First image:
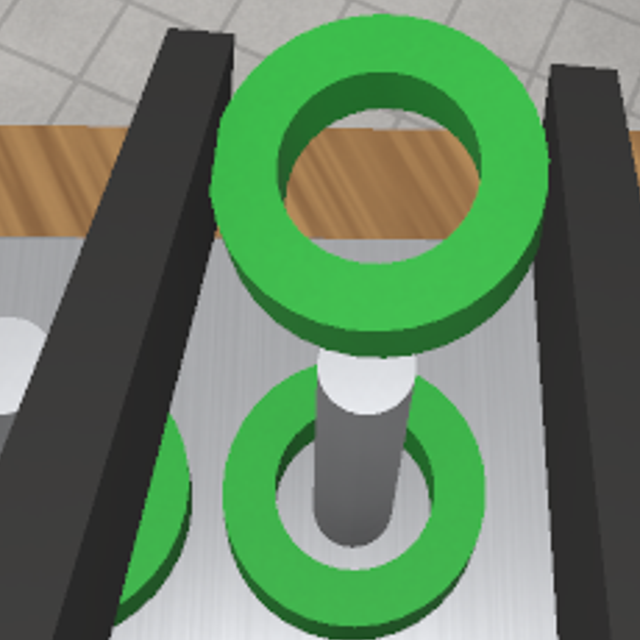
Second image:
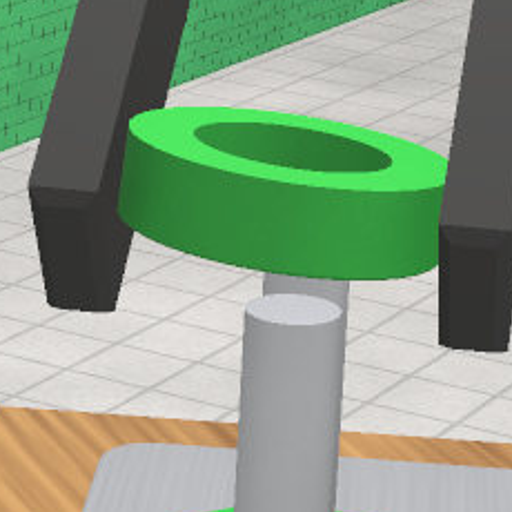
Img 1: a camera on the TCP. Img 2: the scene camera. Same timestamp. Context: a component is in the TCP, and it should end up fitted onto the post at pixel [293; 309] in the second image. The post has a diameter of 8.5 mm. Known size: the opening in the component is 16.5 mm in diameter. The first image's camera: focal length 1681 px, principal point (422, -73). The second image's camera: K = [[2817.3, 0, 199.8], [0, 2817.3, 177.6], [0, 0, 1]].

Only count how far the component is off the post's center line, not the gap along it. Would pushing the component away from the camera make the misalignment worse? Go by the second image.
No
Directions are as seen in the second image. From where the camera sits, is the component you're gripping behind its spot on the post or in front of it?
In front
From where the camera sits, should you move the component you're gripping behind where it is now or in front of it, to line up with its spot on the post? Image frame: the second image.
Behind
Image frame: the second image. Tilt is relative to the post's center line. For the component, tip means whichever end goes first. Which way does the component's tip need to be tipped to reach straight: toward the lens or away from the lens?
Away from the lens, by 3°.
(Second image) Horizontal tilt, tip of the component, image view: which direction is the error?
Left
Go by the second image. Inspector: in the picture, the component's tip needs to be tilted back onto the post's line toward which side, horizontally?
Right
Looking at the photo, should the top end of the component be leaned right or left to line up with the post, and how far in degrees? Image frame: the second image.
Left, 5°
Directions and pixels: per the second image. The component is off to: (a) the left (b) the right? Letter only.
a
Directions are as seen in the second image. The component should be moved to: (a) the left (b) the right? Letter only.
b
